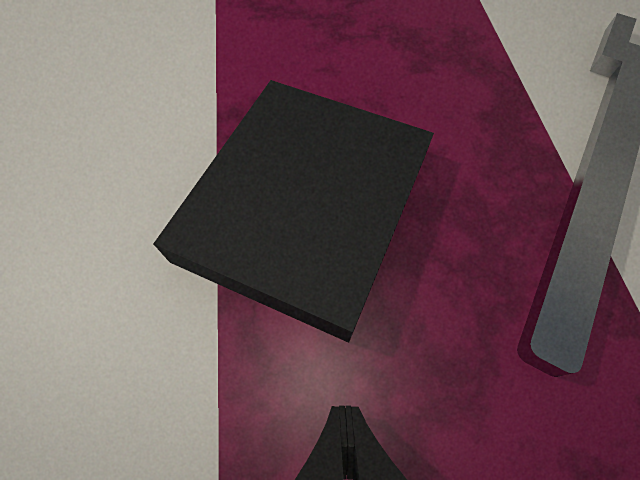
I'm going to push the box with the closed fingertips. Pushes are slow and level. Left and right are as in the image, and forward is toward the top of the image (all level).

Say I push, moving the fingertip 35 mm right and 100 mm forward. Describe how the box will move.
It slides along with almost no turn.
